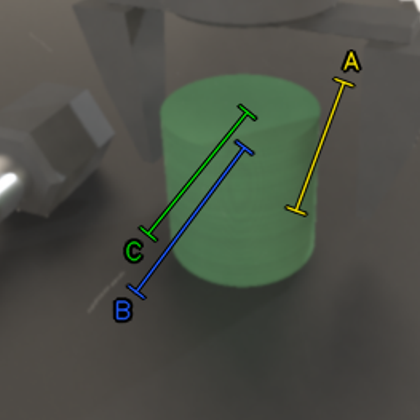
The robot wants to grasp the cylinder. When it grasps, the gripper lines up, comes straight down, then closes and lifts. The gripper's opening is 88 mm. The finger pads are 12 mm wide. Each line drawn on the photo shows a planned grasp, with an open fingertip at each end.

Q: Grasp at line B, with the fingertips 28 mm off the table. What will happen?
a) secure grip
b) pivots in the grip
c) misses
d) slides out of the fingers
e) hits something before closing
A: e
